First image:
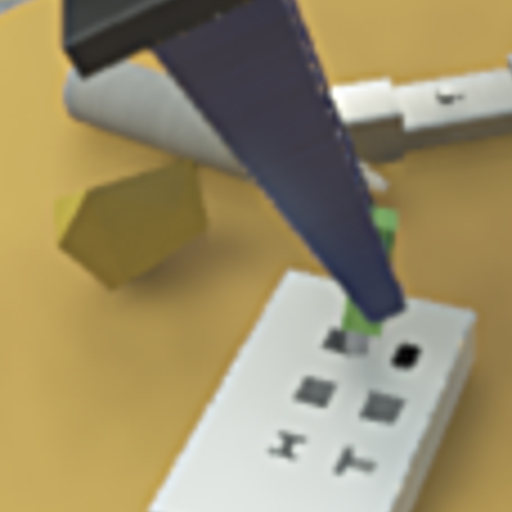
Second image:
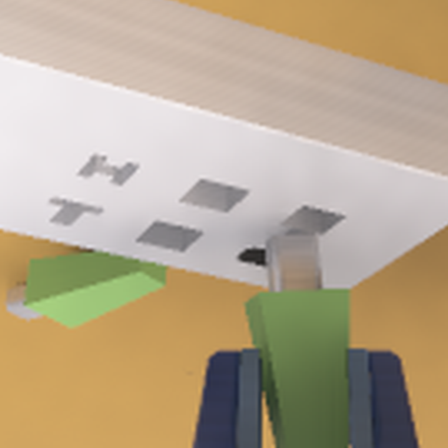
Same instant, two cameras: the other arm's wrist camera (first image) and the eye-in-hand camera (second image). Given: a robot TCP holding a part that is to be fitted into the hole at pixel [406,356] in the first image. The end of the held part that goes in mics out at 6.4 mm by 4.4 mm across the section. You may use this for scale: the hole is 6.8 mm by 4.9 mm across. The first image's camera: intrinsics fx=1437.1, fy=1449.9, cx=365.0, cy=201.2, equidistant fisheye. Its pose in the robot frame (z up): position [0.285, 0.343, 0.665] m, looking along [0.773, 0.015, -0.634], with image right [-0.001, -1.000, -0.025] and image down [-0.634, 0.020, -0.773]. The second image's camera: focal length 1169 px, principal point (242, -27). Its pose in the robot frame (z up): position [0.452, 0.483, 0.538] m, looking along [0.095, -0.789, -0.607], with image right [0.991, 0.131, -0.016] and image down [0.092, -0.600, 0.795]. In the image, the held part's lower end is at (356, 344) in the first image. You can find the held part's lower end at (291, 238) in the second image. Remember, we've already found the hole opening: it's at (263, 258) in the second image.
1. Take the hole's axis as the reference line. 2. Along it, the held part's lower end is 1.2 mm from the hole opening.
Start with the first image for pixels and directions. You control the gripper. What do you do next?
Tilt the part's rear end 12° left and 7° closer to the camera, pivoting on its tip. Twist it 14° clockwise, as seen from its rear end. Shift the part 9 mm right and 2 mm closer to the camera. Then slide it straight in.
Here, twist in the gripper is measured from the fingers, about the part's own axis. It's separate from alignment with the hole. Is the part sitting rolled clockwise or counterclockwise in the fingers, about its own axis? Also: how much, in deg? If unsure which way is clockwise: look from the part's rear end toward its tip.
Can't tell exactly from this view: probably between 29° clockwise and 2° counterclockwise. I'd look again from closer, or from another side.
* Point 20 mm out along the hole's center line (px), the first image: (405, 276)
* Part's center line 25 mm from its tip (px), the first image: (382, 233)
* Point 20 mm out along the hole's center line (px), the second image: (263, 413)
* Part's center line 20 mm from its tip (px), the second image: (307, 407)
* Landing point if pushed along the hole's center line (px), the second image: (290, 229)
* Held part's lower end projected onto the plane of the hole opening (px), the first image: (356, 349)
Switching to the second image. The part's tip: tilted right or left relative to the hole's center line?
Left
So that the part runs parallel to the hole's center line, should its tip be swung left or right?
Right
